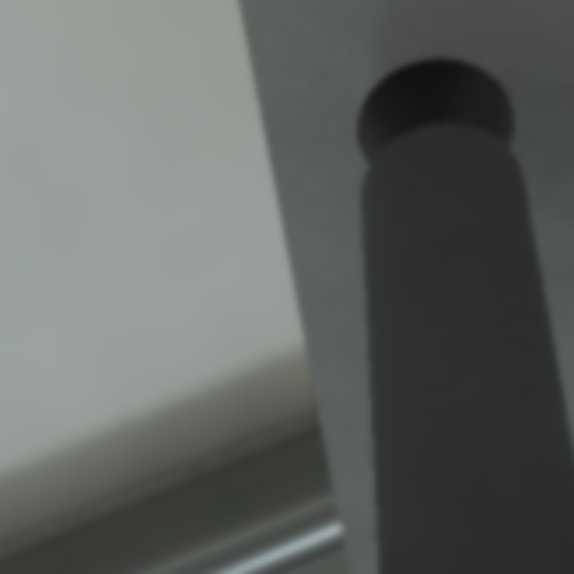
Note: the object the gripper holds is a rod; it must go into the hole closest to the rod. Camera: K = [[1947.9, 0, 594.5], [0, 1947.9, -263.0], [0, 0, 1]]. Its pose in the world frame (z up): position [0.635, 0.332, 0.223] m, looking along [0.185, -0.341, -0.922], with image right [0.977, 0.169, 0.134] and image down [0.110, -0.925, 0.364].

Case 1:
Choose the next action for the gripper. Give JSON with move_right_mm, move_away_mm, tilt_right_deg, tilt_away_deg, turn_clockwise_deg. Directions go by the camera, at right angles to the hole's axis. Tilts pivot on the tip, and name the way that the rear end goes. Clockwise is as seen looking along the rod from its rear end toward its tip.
{"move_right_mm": 0.0, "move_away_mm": -0.1, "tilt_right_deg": 0, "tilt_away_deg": 0, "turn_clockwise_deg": 0}
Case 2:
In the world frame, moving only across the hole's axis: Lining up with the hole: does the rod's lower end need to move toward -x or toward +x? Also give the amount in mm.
0.0 mm
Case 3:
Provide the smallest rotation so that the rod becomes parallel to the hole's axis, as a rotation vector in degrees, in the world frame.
[0, 0, 0]
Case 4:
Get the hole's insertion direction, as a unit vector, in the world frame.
[0.00, 0.00, -1.00]
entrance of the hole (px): (436, 126)
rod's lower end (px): (443, 194)
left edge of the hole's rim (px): (357, 136)
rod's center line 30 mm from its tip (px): (473, 451)
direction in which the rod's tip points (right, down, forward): [-0.14, -0.36, 0.92]
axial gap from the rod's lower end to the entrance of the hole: 9.9 mm
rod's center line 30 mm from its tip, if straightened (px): (471, 451)
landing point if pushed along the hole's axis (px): (436, 127)
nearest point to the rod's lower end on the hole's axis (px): (443, 193)
